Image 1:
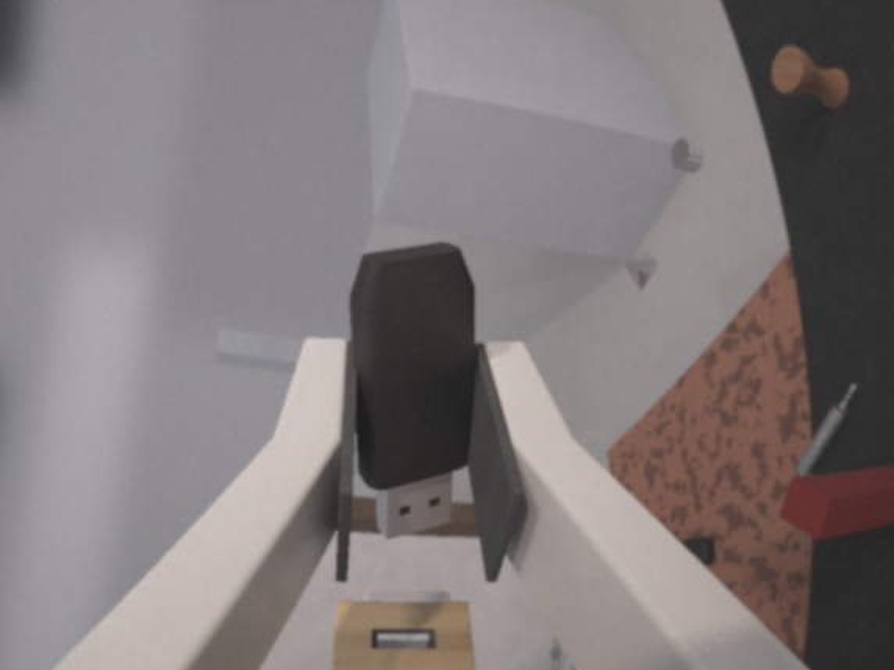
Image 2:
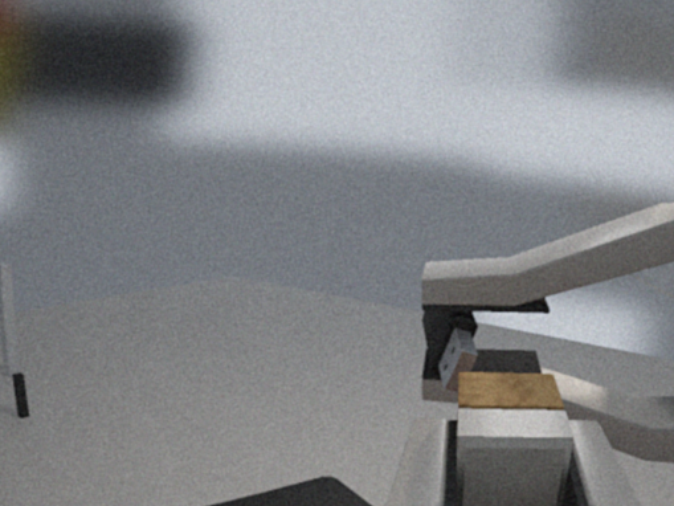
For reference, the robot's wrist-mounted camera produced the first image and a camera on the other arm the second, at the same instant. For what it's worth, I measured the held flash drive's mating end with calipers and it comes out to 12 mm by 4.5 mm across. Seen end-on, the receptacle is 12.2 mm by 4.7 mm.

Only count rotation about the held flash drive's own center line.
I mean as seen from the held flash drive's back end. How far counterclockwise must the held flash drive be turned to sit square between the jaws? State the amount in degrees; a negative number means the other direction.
-20
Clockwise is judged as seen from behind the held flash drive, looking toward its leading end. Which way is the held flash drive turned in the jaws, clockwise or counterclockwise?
Counterclockwise
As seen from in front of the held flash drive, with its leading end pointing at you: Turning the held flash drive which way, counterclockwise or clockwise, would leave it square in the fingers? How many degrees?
Counterclockwise, 20°
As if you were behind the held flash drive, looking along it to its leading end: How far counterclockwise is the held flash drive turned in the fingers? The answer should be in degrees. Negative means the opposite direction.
+20
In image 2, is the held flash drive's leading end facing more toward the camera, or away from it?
Toward
